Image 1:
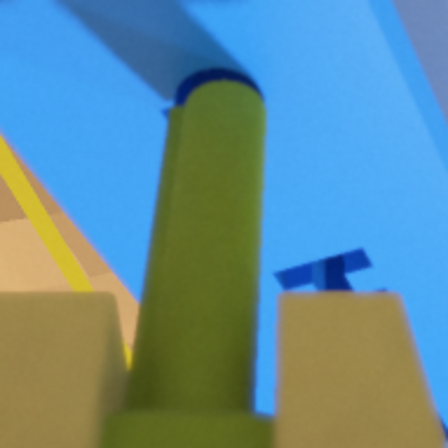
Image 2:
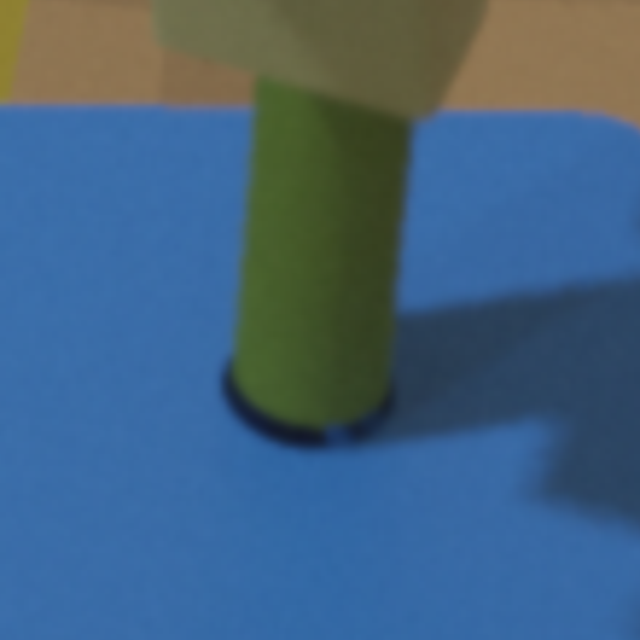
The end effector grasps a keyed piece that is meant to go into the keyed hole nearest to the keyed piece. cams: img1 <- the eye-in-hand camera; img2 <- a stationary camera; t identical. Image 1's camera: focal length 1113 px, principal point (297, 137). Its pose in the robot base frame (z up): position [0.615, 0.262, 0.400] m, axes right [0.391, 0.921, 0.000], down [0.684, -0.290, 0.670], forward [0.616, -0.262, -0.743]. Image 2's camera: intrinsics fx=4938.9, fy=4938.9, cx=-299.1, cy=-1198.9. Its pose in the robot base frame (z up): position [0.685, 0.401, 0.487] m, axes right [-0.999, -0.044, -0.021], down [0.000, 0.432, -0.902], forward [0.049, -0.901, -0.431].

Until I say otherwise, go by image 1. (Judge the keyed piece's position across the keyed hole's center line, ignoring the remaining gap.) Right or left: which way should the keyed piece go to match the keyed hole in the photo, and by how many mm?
Left, 0.6 mm

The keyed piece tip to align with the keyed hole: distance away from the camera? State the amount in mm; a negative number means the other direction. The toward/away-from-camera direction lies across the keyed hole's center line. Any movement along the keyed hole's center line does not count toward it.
+0.3

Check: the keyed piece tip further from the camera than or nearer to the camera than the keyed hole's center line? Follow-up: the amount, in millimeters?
nearer, 0.3 mm

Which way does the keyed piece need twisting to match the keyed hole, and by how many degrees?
Counterclockwise, 23°

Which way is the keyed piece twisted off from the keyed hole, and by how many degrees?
Clockwise, 23°
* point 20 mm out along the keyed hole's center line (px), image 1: (204, 282)
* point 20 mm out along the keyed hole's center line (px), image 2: (323, 31)
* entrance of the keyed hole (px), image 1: (219, 103)
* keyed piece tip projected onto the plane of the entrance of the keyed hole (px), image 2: (309, 398)
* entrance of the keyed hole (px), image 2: (308, 387)
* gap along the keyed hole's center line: 1.7 mm
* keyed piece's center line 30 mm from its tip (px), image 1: (199, 410)
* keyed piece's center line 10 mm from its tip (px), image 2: (326, 194)
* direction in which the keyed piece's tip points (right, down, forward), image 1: [0.01, -0.64, 0.77]
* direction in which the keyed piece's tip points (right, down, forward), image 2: [-0.02, 0.90, 0.44]
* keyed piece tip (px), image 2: (310, 368)
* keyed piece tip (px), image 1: (225, 114)

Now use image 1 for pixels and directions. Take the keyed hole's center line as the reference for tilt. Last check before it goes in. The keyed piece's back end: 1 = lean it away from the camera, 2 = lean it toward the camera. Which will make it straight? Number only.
1

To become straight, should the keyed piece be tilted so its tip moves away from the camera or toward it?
It should be tilted so its tip moves toward the camera.
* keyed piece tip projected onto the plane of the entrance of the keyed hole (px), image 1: (226, 100)

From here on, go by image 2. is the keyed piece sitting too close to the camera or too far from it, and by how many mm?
too close to the camera, 0.7 mm

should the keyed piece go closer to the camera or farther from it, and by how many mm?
farther from the camera, 0.7 mm
